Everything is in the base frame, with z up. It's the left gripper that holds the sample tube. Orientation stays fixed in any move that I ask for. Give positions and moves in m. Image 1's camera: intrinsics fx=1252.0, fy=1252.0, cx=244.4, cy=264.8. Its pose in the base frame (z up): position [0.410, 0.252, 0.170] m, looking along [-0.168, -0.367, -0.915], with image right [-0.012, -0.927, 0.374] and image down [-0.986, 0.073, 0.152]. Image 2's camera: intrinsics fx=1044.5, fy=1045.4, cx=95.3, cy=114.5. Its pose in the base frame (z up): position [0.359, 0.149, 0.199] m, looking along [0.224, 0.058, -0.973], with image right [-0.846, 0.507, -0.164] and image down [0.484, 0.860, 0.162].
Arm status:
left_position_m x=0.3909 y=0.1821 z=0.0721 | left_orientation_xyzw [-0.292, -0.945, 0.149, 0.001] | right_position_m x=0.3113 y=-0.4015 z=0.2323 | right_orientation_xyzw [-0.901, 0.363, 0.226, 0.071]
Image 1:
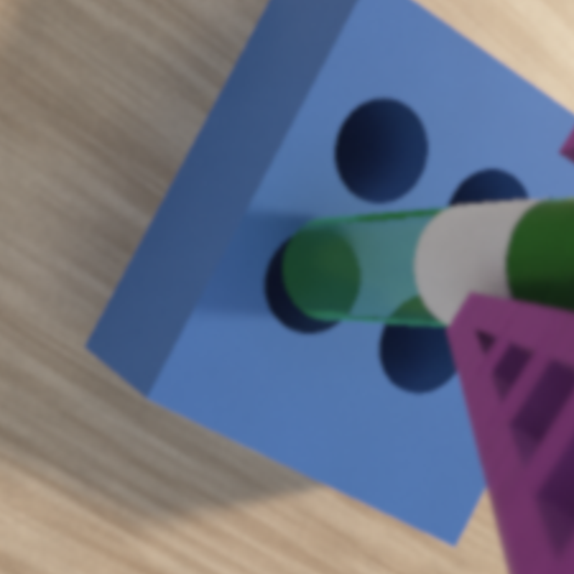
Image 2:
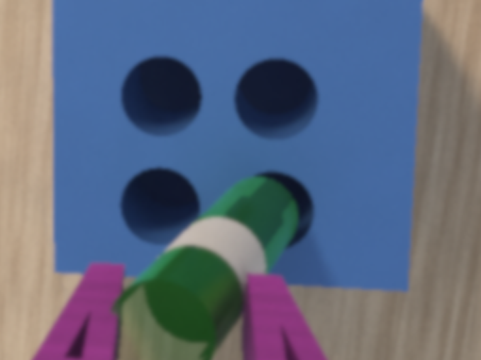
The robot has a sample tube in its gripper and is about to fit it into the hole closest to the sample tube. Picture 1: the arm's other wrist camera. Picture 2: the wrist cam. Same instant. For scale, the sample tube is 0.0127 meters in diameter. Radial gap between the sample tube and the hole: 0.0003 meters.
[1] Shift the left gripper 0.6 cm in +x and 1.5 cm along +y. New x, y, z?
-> x=0.3969 y=0.1971 z=0.0721
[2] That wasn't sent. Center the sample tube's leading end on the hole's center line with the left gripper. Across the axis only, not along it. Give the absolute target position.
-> x=0.3891 y=0.1830 z=0.0721
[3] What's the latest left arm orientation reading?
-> [-0.292, -0.945, 0.149, 0.001]
